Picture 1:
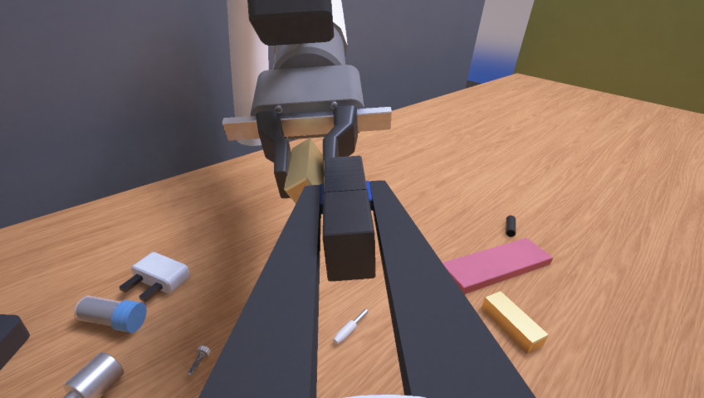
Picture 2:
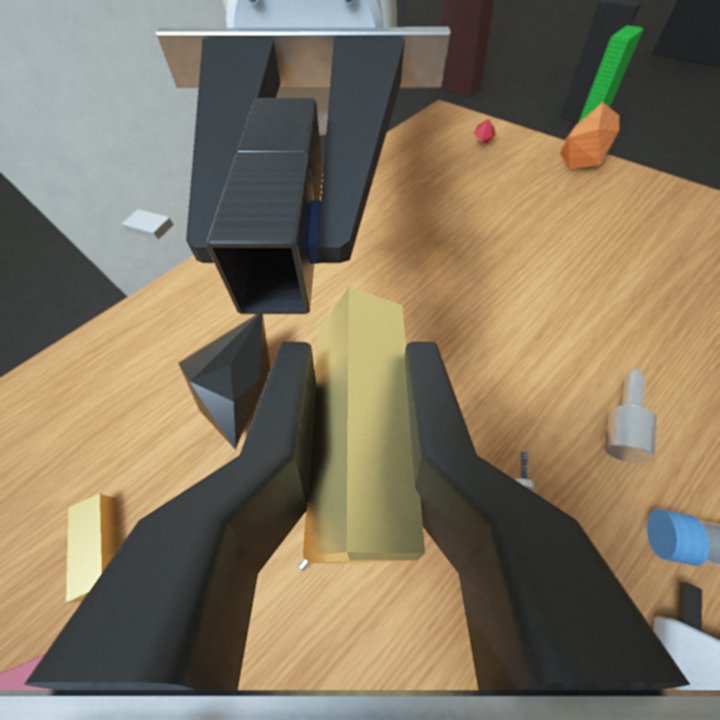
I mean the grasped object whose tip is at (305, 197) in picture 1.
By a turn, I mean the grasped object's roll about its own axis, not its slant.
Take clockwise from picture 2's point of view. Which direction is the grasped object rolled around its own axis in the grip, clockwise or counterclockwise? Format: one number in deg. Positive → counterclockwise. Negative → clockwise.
-28
